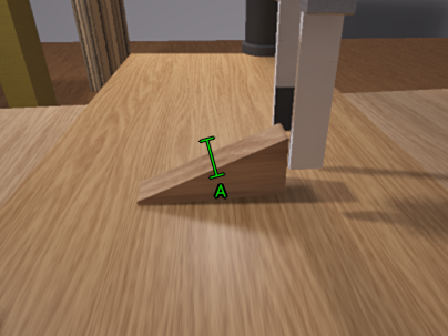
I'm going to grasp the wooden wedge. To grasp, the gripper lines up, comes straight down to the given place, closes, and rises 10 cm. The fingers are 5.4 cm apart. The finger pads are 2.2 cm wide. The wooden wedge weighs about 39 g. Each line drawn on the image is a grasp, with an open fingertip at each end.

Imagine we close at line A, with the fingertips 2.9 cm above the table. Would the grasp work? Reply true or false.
false
